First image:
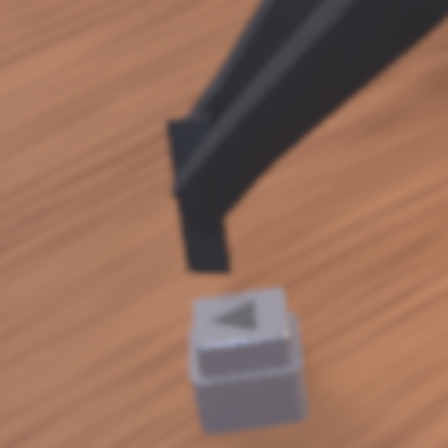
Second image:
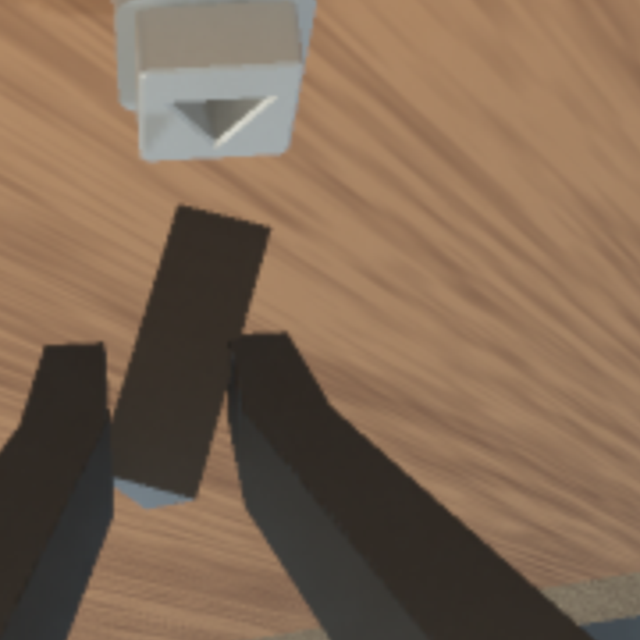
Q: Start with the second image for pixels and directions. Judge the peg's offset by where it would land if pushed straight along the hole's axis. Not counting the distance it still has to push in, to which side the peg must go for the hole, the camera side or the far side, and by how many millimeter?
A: To the camera side, 3.0 mm.
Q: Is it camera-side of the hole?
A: No.
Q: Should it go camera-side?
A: Yes.
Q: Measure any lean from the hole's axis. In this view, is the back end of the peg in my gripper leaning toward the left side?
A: Yes
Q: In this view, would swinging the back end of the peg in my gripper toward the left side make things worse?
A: Yes
